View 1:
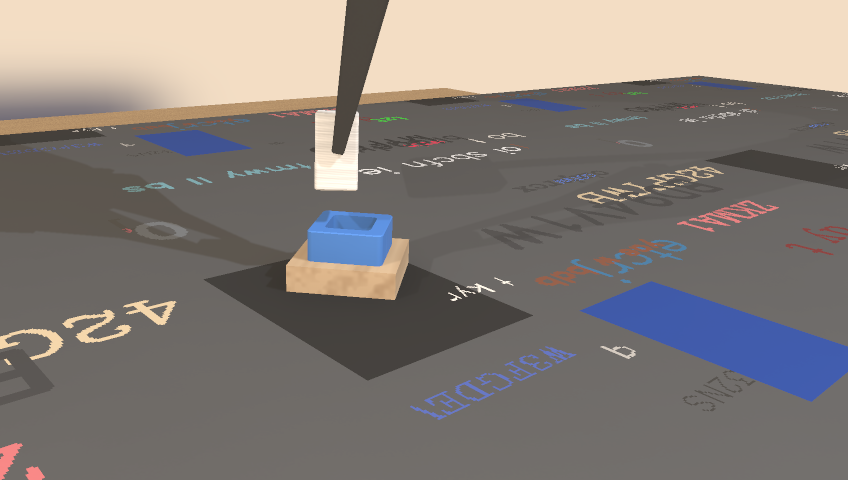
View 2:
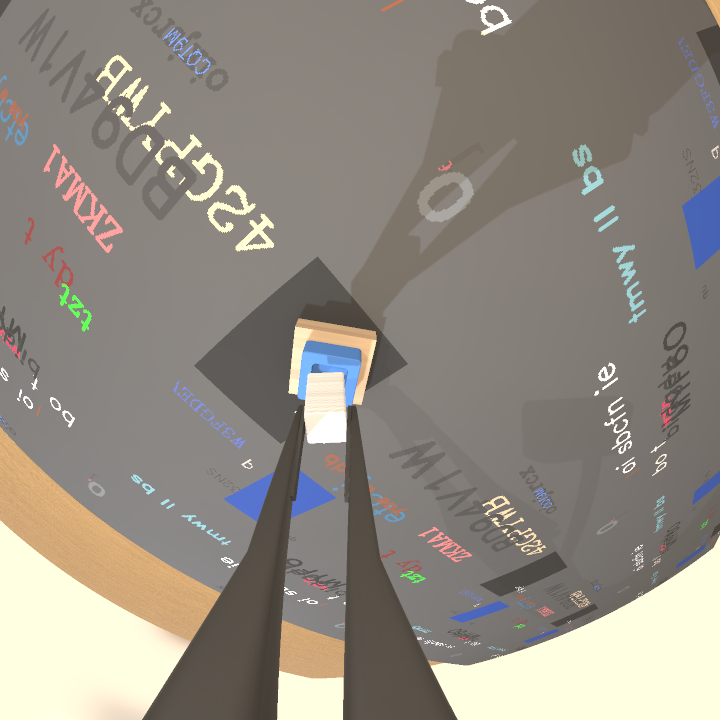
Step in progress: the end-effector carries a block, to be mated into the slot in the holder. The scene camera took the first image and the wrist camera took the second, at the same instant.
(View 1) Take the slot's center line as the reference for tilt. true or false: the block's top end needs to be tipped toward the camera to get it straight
true
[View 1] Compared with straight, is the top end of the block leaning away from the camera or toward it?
Away
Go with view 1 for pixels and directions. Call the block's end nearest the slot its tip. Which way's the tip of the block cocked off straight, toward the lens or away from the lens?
Toward
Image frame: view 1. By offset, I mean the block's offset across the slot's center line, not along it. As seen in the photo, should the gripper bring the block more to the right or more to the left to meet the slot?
It should bring it more to the right.
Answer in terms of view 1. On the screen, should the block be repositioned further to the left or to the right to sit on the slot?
It should be repositioned further to the right.
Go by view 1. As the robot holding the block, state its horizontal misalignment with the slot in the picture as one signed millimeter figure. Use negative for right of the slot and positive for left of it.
+6 mm
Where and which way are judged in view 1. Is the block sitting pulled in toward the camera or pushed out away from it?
Pushed out away from the camera, 1 mm.
